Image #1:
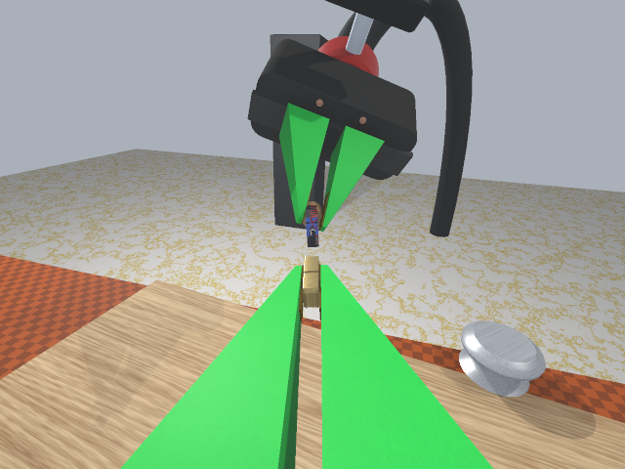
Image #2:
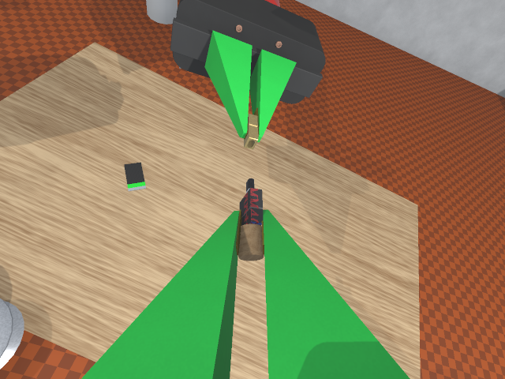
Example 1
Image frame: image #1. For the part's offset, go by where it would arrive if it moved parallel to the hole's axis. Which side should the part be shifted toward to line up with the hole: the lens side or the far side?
the lens side

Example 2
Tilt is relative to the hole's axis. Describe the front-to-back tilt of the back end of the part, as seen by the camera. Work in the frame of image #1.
Leaning away from the camera

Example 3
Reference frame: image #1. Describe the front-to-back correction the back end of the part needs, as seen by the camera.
Leaning toward the camera
